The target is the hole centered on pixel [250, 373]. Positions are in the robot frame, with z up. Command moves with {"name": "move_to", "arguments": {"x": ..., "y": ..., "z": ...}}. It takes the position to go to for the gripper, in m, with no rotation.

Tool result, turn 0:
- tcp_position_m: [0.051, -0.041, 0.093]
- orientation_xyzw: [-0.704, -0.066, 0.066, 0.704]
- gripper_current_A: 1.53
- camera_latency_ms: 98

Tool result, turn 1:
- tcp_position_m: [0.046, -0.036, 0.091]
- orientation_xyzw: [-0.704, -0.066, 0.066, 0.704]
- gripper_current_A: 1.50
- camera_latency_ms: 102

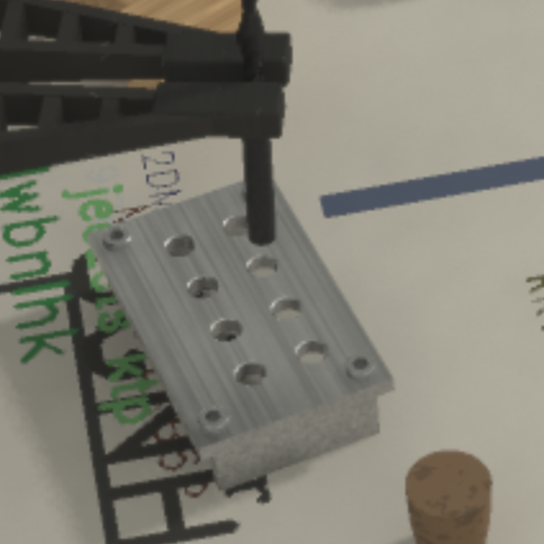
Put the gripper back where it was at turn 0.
{"name": "move_to", "arguments": {"x": 0.051, "y": -0.041, "z": 0.093}}
